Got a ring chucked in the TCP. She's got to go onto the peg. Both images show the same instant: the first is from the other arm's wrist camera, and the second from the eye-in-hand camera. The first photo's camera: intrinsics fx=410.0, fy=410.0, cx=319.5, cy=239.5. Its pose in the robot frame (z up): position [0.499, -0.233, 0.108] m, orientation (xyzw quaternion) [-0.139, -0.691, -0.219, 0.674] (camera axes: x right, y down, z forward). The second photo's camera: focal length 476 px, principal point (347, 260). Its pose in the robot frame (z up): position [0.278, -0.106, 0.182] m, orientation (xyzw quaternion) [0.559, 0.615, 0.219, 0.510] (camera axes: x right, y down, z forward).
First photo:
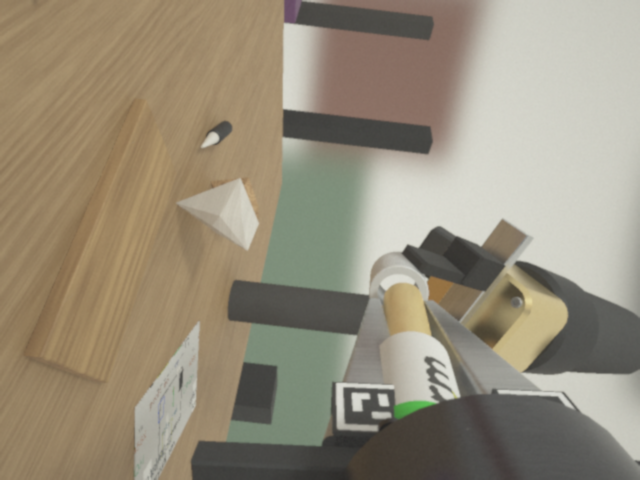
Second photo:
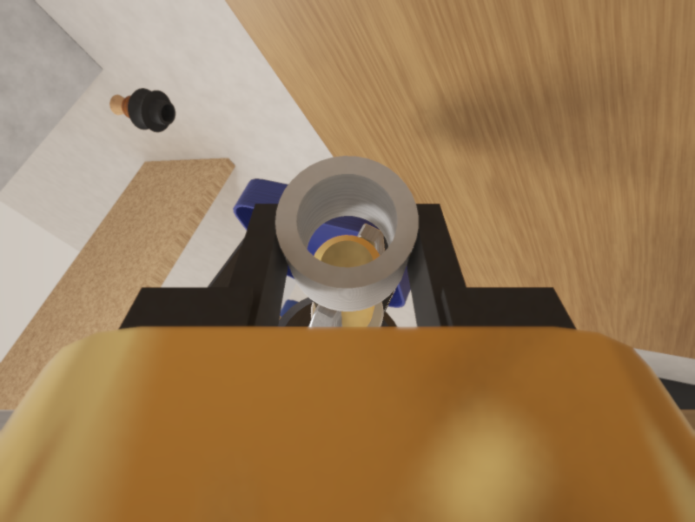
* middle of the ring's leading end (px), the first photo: (398, 293)
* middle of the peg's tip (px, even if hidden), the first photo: (402, 297)
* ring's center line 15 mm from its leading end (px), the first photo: (397, 279)
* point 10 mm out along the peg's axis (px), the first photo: (401, 288)
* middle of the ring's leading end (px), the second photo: (347, 254)
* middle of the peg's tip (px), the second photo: (347, 265)
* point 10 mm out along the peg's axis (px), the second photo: (346, 250)
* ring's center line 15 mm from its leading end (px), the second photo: (347, 226)
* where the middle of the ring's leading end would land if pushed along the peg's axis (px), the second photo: (347, 258)
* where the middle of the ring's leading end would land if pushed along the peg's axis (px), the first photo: (398, 296)
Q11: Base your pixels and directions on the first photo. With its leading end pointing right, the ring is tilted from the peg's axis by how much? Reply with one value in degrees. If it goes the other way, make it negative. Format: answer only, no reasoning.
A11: 0
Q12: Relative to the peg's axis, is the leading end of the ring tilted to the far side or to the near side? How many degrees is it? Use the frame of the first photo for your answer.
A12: 0°
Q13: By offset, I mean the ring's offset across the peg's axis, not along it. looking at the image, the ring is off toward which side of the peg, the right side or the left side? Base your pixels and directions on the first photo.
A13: the left side
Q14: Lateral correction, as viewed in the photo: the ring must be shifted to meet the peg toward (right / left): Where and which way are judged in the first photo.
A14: Right
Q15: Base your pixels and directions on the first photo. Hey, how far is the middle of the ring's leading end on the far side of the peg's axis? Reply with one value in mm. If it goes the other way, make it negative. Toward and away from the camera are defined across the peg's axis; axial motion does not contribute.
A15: -0.9
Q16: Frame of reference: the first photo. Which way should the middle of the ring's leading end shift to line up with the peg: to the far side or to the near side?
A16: far side
